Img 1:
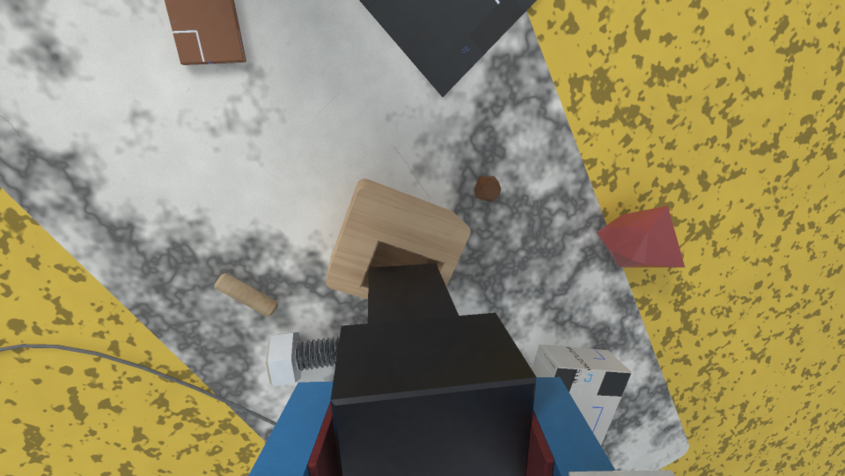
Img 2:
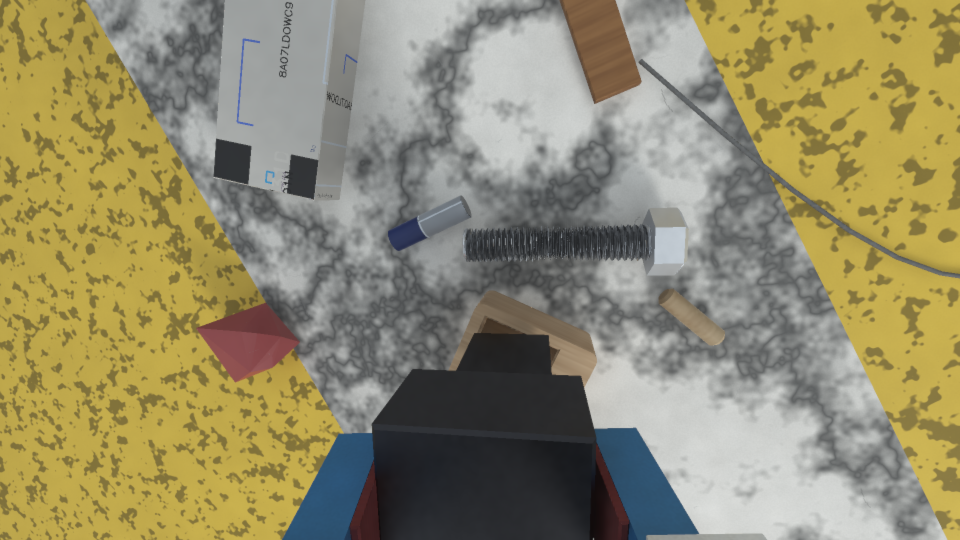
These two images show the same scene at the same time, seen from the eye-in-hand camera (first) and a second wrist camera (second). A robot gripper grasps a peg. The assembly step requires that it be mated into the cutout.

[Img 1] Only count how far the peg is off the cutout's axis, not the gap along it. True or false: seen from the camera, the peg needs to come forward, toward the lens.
True

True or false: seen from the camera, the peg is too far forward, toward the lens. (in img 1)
False

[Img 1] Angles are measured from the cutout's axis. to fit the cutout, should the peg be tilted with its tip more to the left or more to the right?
left

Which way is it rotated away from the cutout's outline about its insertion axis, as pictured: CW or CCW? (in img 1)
CCW

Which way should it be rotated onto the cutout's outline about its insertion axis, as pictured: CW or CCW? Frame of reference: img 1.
CW

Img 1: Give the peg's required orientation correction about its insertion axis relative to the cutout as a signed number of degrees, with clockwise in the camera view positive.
24°

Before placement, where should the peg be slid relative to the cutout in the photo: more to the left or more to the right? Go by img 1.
It should be slid more to the right.

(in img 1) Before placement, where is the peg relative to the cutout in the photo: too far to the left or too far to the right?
It's too far to the left.
